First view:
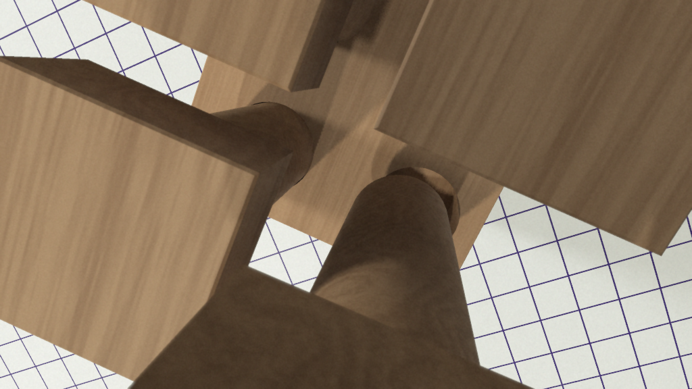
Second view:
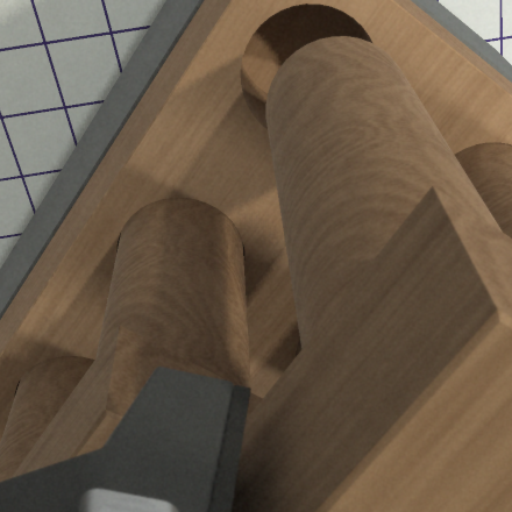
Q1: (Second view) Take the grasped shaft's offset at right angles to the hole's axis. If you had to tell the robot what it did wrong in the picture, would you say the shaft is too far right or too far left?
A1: I'd say it's too far right.
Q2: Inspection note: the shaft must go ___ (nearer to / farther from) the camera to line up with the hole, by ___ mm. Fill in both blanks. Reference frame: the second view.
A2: Nearer to, 3.4 mm
